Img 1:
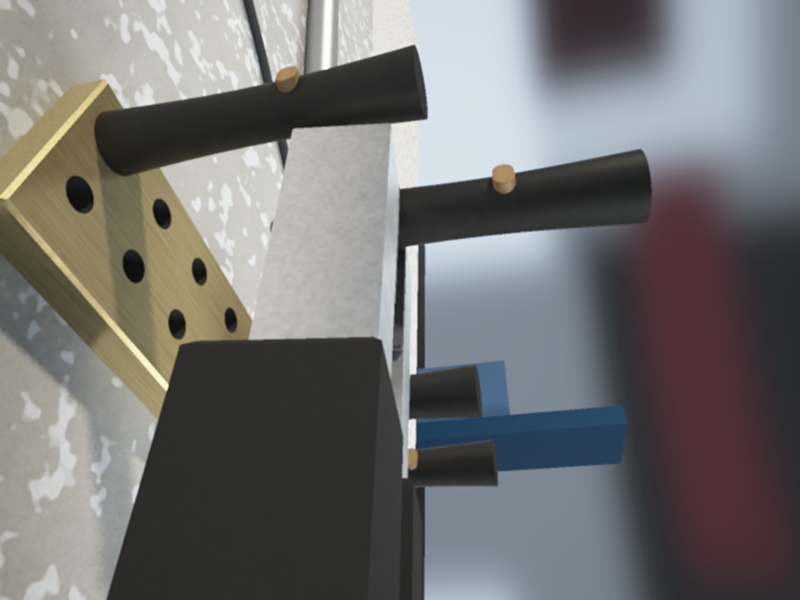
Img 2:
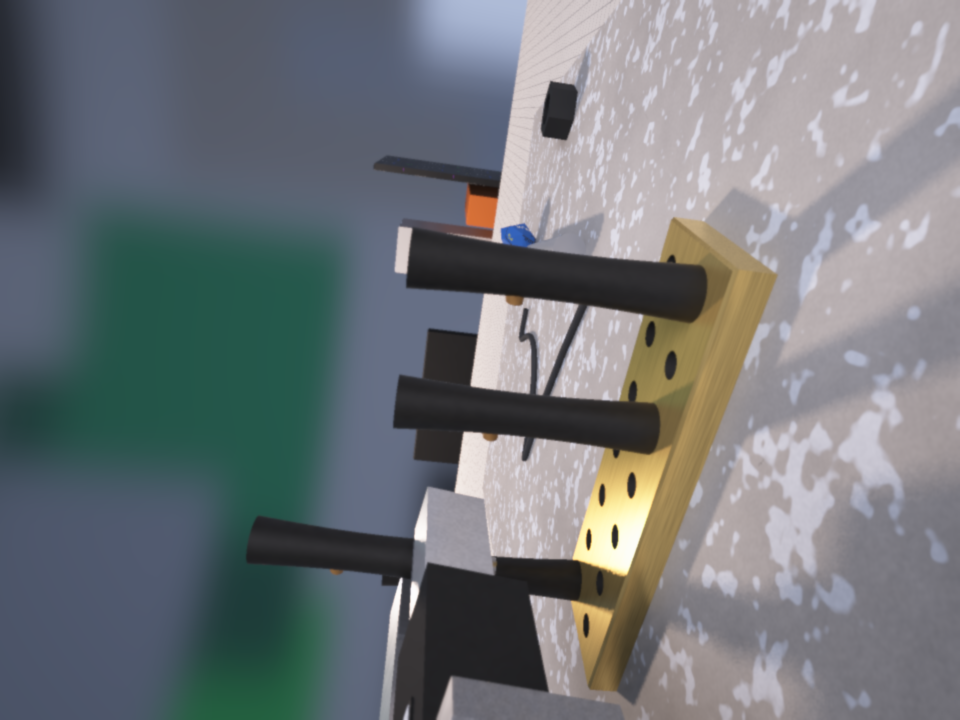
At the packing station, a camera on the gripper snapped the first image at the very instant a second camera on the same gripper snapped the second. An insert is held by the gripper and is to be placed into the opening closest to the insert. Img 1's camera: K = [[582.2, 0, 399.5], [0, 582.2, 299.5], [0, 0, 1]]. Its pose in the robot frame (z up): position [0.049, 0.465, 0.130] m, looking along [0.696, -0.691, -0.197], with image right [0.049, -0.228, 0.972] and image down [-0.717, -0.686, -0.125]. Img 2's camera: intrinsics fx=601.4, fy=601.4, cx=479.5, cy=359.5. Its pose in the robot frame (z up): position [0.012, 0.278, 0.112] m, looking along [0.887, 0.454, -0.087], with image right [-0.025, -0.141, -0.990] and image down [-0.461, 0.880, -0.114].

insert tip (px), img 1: (276, 234)
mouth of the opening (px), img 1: (133, 266)
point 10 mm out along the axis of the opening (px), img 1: (180, 259)
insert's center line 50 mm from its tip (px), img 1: (550, 198)
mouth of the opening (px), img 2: (599, 583)
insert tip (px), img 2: (494, 568)
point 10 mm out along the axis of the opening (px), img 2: (564, 580)
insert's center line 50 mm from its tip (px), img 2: (310, 546)
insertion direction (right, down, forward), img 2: [0.99, 0.11, 0.09]
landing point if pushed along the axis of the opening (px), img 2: (597, 577)
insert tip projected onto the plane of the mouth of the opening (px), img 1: (137, 256)
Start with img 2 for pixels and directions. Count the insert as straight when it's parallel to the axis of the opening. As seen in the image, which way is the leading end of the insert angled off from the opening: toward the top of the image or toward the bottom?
bottom
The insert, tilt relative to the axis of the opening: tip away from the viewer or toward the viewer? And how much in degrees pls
away, 1.1°
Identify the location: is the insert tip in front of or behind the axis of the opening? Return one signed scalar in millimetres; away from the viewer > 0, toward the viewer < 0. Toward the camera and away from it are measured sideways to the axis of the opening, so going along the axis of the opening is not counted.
2.0
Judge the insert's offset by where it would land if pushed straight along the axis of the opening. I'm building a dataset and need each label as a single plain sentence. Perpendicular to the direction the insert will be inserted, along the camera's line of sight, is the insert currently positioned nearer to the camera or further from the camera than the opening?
It is positioned further from the camera.
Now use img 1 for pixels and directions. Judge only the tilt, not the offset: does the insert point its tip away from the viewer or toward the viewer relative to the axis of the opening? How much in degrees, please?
toward, 1.8°
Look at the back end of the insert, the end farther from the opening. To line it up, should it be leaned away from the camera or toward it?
Toward it
